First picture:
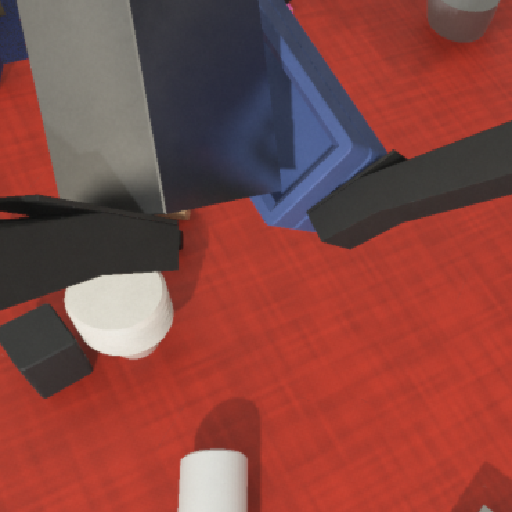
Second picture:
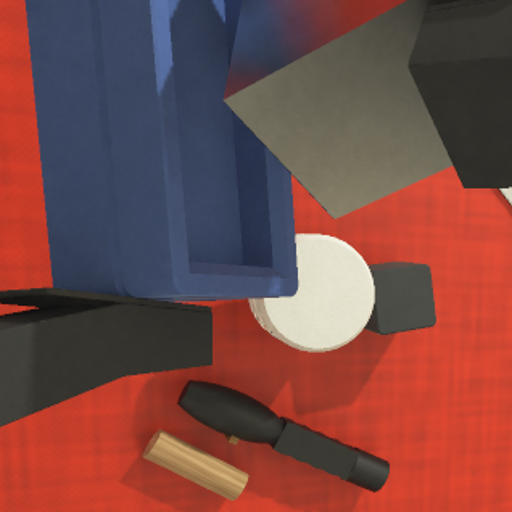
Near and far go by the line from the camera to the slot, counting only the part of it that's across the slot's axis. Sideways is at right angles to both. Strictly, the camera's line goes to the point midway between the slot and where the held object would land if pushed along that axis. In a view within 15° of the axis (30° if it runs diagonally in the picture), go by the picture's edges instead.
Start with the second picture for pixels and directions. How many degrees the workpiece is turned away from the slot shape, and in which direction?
37° clockwise
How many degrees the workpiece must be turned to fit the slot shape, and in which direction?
37° counterclockwise
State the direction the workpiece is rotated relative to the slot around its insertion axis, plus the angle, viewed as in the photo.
clockwise, 37°
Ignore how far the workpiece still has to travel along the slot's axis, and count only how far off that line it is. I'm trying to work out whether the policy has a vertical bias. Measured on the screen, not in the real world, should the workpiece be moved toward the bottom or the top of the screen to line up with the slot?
Bottom
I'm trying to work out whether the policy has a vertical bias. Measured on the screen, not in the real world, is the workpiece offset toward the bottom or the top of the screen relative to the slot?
Top
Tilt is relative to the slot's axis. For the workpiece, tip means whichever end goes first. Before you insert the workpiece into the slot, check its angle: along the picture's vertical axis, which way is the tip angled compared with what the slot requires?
Down
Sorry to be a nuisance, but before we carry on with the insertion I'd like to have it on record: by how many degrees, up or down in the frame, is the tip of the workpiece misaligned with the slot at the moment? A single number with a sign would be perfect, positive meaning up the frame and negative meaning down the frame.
-17°
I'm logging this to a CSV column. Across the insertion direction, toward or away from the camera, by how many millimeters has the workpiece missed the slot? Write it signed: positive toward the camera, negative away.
1.9
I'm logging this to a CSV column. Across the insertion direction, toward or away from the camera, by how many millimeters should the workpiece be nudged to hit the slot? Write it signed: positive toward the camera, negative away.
-1.9
